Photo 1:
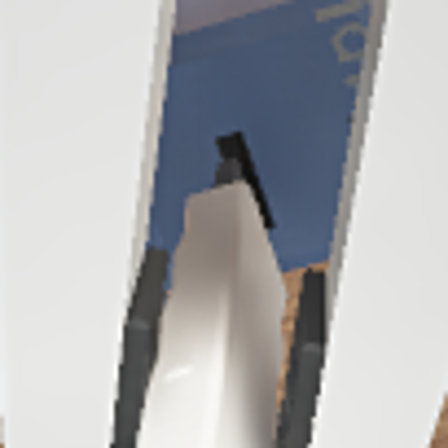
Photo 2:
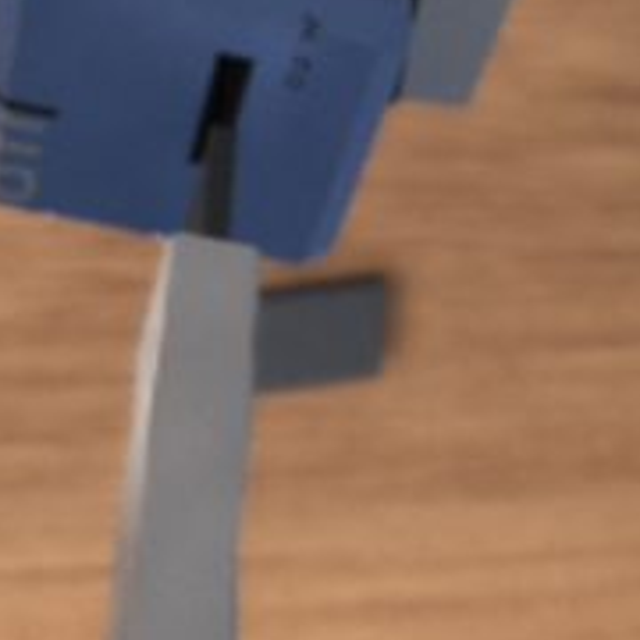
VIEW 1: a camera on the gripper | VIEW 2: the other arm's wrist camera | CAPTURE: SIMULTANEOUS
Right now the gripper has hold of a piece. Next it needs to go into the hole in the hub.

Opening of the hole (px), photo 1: [245, 183]
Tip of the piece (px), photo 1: [243, 204]
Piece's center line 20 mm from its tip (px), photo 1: [232, 284]
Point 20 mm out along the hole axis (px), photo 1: [234, 256]
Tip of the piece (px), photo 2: [210, 177]
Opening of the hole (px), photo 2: [220, 112]
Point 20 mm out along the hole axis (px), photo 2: [199, 320]
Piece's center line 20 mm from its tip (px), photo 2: [187, 409]
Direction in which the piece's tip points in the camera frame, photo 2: [0.06, -0.74, 0.67]
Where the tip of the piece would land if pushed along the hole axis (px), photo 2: [217, 113]
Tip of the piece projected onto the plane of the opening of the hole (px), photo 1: [247, 181]
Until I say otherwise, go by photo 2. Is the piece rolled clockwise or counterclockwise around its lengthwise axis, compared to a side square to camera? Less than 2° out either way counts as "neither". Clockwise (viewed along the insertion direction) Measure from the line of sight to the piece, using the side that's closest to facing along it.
Clockwise
